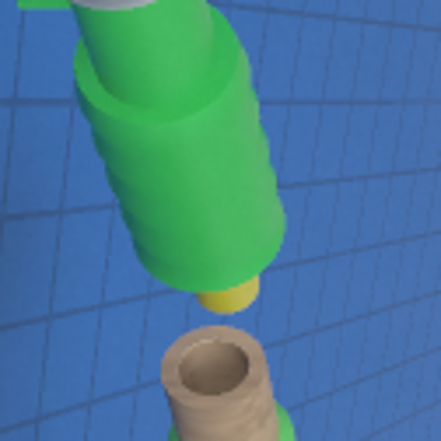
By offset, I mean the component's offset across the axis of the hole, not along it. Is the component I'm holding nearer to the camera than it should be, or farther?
It's farther than it should be.
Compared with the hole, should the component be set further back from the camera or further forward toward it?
Further forward
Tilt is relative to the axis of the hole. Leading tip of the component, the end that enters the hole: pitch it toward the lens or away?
Toward the lens
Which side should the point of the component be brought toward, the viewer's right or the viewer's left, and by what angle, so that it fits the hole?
The viewer's left, 3°
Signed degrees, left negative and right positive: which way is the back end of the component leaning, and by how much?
-3°
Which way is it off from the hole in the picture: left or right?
Right
